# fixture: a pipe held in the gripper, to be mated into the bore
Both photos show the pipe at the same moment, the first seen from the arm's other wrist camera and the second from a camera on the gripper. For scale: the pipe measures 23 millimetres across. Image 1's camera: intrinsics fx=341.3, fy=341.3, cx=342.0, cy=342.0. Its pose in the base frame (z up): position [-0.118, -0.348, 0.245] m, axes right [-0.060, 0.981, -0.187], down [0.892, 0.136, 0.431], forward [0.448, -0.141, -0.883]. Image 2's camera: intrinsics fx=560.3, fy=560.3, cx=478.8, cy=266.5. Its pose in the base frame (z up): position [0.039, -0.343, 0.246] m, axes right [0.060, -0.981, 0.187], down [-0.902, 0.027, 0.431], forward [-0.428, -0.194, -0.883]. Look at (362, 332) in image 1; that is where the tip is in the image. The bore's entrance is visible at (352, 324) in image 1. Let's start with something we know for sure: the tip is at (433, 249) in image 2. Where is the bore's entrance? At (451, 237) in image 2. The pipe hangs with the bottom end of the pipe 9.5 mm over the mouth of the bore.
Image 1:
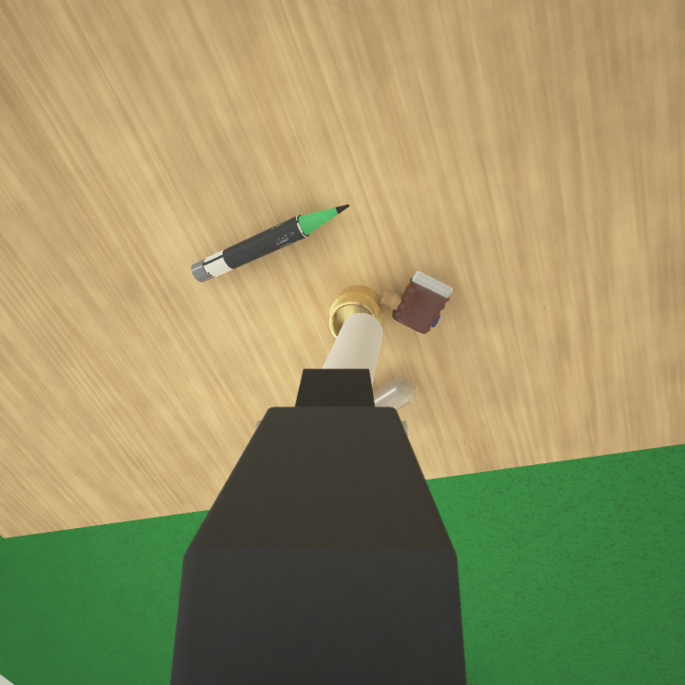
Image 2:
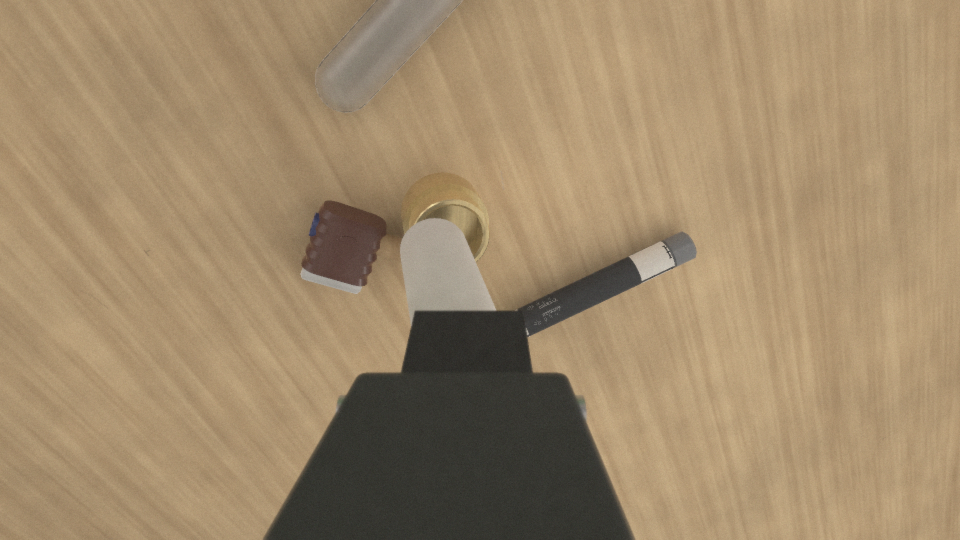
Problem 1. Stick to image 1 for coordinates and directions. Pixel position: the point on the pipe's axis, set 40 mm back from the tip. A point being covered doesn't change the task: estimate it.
(350, 367)
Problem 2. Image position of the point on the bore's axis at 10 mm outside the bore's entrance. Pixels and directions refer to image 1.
(349, 331)
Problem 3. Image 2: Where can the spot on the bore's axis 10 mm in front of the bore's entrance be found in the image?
(455, 248)
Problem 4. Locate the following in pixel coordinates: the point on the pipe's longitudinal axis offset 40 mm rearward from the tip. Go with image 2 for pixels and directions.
(450, 307)
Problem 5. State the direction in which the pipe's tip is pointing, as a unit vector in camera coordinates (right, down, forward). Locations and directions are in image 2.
[-0.19, -0.43, 0.88]
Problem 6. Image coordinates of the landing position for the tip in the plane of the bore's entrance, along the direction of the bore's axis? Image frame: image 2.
(430, 239)
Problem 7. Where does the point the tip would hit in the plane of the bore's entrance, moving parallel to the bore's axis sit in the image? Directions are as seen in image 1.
(364, 325)
